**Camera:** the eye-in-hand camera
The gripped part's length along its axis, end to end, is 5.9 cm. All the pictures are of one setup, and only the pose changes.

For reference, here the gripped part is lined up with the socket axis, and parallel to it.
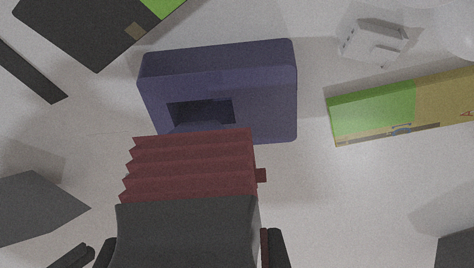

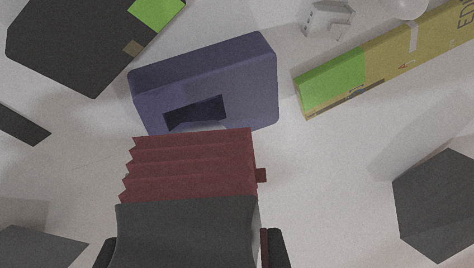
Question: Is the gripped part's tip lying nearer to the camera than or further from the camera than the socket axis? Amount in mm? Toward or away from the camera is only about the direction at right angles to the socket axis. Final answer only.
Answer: Nearer, 6 mm
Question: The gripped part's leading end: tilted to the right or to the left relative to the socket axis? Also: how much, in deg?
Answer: Right, 19.1°
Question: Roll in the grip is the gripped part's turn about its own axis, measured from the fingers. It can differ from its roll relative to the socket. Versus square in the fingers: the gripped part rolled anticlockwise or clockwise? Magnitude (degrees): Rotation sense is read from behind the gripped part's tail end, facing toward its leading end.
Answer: 0.0°
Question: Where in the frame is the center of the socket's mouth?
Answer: [195, 116]

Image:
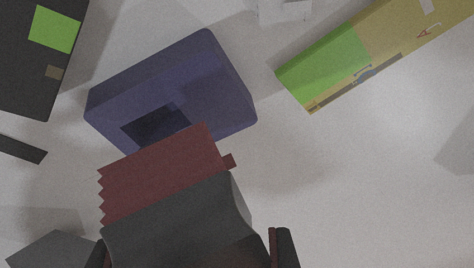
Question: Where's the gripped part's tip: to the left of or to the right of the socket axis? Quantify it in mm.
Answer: Right, 2 mm
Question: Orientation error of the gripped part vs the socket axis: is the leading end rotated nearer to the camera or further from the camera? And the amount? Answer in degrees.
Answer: Further, 7.2°
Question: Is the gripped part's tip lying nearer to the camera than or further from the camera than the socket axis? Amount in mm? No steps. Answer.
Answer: Further, 1 mm
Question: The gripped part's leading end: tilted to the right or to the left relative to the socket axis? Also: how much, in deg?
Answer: Left, 9.3°
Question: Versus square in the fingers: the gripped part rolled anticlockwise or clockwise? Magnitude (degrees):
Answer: Anticlockwise, 10.0°
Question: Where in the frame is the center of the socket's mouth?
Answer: [156, 125]

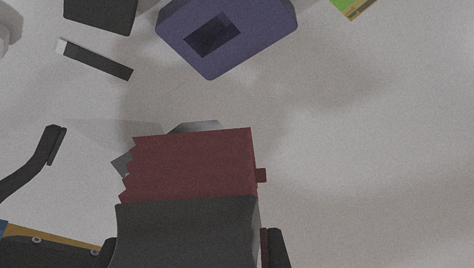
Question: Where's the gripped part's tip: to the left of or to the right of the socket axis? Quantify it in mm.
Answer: Left, 2 mm
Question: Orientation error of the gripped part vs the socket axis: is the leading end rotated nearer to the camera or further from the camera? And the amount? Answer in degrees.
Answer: 0.0°
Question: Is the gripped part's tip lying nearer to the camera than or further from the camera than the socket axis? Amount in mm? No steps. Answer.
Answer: Nearer, 2 mm
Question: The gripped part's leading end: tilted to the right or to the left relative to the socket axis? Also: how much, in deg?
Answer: 0.0°
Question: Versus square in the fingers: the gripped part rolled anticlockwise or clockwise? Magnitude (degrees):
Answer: 0.0°
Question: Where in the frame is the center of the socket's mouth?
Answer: [211, 36]

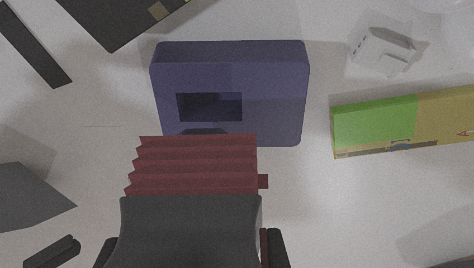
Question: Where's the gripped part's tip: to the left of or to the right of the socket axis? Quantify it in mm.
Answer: Left, 1 mm
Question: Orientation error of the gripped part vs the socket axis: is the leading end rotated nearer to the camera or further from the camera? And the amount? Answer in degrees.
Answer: 0.0°
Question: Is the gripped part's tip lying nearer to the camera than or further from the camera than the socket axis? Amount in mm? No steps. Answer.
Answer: Further, 7 mm
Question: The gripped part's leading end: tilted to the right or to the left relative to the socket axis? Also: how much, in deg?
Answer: 0.0°
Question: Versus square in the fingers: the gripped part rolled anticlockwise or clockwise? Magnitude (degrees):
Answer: Clockwise, 4.1°
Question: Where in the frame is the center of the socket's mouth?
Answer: [209, 107]

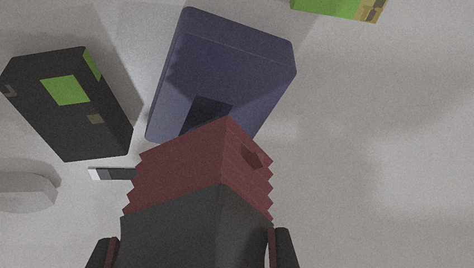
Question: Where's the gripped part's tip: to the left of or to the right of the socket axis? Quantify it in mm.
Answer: Right, 2 mm
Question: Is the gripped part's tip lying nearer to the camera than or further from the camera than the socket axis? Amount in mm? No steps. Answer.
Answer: Nearer, 3 mm
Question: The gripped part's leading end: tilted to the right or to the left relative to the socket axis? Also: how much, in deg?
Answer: Right, 4.0°
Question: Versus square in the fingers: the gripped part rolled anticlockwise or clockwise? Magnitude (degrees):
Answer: Anticlockwise, 27.7°
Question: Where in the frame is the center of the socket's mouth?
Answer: [204, 121]
